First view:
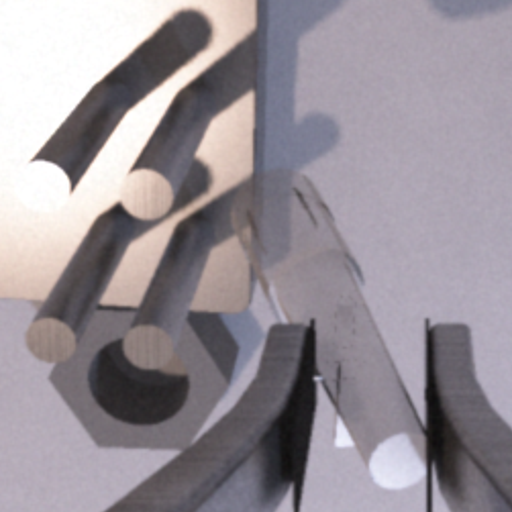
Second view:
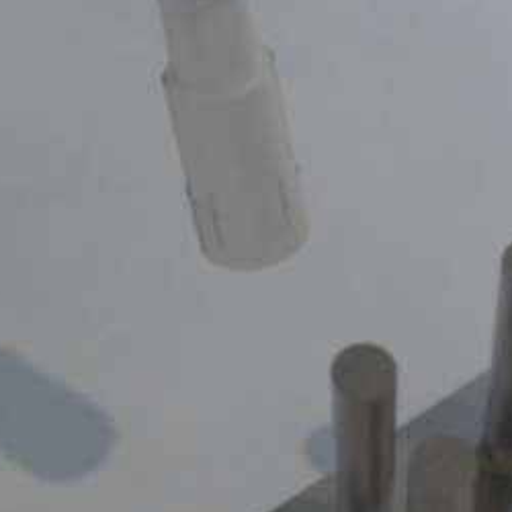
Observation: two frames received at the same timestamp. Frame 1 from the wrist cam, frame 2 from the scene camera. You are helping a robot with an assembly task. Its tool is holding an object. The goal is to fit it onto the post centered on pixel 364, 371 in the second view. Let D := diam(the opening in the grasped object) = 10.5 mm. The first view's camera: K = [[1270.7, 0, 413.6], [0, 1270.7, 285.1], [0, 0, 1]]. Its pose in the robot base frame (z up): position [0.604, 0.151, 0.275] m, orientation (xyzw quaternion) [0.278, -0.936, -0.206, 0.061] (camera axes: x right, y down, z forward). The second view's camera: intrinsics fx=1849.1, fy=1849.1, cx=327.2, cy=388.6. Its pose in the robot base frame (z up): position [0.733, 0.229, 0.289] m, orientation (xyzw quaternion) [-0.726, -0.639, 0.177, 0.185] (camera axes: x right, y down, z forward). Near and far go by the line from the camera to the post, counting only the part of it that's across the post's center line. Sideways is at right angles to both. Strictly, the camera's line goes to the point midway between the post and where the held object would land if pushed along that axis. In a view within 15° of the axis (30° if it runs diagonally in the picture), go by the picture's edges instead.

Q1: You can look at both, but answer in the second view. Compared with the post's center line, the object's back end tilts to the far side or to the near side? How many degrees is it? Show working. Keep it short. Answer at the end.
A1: If it were straight, the object would be seen about 35° from end-on
It's seen about 53° from end-on
Its back end leans 53 - 35 = 18° to the far side, so its leading end points to the near side
Final answer: Far side, 18°
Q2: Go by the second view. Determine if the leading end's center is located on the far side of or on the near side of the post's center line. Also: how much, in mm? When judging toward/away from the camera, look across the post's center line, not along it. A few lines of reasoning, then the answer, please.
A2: The second view: leading end at (255, 235), post at (364, 371)
The first view: leading end at (276, 210), post at (146, 194)
Let g be the gap along the axis, d the offset away from the second view's camera, and s the offset to the right in the second view
s ≈ -14.6 mm
In the second view it looks 19.9 mm out along the axis: 0.5 g + 0.86 d + 0.05 s = 19.9
In the first view it looks 20.9 mm across the axis (right is positive): 0.99 d - 0.11 s = 20.9
Solving: g = 7.7 mm, d = 19.5 mm
Final answer: Far side, 19.5 mm
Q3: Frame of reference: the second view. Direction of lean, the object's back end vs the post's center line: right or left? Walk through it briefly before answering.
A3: Leading end at (255, 235)
30 mm back along its center line: (216, 62)
If it were straight, that would be at (242, 106)
The difference has a component of 24.7 px left
At about 7.52 px/mm, that's 24.7 / 7.52 = 3.3 mm
Its back end leans asin(3.3 / 30) = 6° that way, so its leading end points right
Final answer: Left
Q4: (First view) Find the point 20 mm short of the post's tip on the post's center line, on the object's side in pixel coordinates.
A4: (123, 237)
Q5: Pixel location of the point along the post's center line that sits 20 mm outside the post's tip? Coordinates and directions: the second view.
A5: (363, 296)
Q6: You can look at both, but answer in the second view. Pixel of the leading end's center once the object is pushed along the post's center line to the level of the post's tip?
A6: (257, 264)
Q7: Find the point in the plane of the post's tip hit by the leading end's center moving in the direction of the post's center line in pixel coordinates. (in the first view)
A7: (280, 195)
